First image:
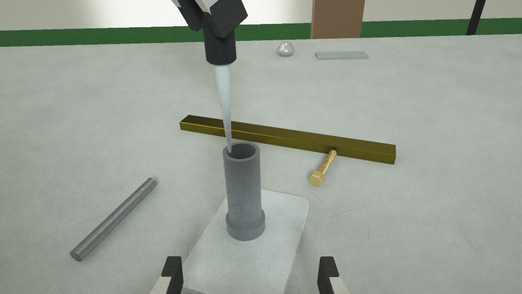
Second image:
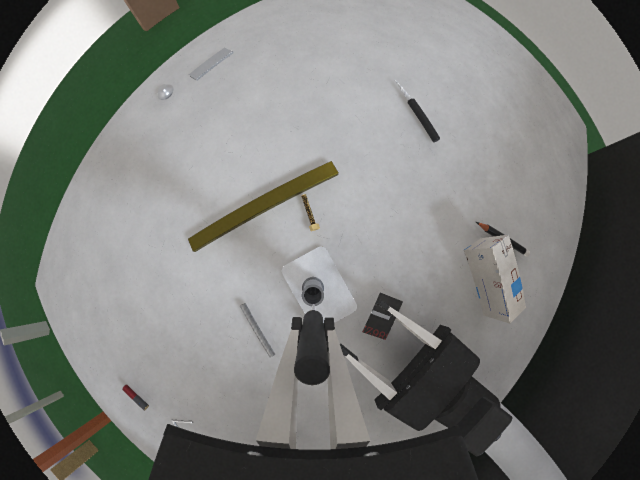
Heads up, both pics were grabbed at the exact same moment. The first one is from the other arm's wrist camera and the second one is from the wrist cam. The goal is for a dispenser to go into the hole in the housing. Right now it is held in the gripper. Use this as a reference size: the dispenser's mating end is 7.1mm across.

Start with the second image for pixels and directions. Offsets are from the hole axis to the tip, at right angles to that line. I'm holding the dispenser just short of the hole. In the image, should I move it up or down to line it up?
up
